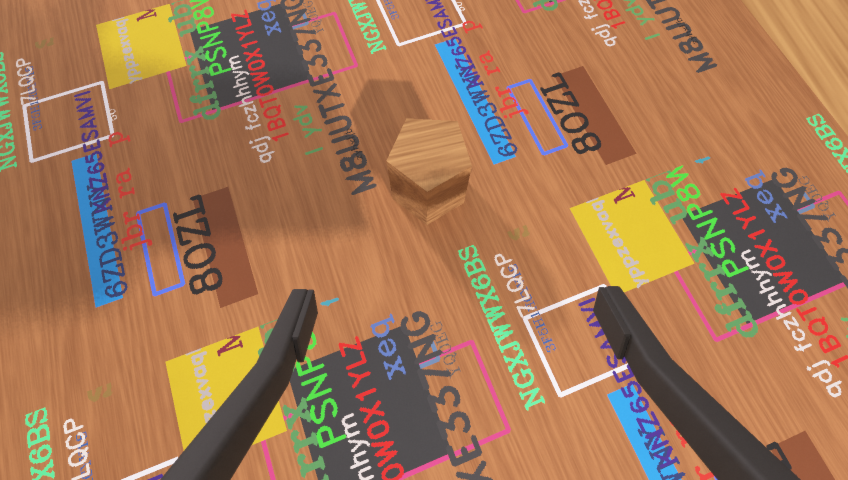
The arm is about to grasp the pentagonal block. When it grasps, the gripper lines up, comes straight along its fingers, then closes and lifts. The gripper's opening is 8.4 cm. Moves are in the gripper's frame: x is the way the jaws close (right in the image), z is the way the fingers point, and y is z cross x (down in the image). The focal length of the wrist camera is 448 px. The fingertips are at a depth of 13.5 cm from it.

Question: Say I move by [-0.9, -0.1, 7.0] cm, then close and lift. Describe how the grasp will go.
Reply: A finger catches its edge, and pushes it aside.
